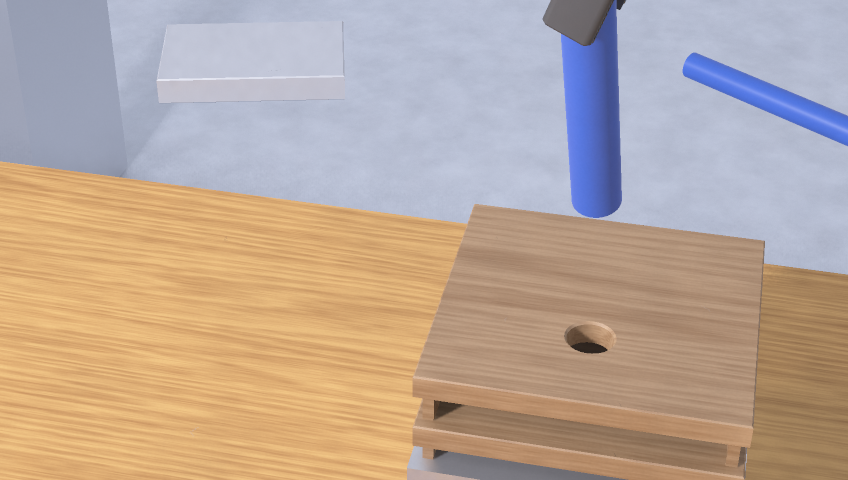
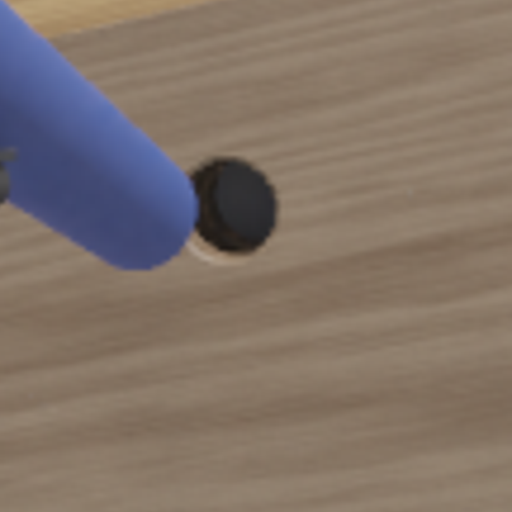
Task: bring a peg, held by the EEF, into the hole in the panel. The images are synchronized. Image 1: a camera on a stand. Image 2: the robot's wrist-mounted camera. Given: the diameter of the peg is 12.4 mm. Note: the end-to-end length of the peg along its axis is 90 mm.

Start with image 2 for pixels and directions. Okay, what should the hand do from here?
Swing the peg's rear end 15° down in the image, pivoting on its leading end. Shift the peg 4.1 mm down in the image. Then slide it straight in.

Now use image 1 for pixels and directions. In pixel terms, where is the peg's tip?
(596, 199)

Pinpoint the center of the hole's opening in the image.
(590, 337)

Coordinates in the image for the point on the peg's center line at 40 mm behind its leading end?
(591, 78)

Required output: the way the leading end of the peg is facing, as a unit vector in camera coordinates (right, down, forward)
[0.12, 0.66, 0.74]

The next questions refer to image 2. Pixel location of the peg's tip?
(138, 211)

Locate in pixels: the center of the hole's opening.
(226, 210)

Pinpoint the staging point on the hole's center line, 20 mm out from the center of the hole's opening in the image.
(191, 225)

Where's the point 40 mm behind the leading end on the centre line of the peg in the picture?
(31, 129)

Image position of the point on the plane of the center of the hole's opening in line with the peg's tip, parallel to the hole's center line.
(228, 178)

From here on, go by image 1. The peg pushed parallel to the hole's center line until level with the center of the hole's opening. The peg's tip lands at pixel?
(584, 345)

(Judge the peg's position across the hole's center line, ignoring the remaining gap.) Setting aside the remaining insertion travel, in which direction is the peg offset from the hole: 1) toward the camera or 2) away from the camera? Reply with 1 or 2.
1

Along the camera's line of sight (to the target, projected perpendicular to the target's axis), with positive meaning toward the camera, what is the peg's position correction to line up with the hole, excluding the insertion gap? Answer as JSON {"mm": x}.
{"mm": -3.8}
